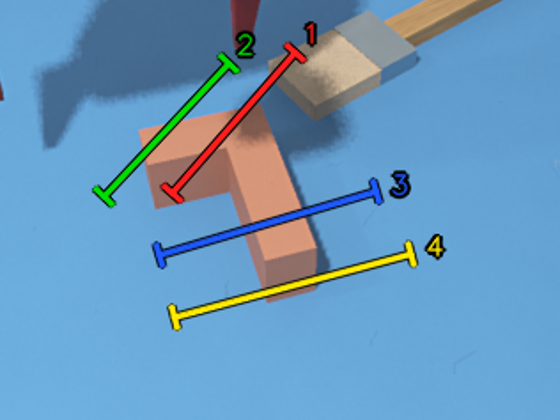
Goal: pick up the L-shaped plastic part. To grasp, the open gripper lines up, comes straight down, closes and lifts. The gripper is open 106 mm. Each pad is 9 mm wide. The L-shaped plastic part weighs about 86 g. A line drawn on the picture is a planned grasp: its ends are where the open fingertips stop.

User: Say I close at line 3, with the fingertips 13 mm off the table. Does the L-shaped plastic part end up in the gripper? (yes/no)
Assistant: yes
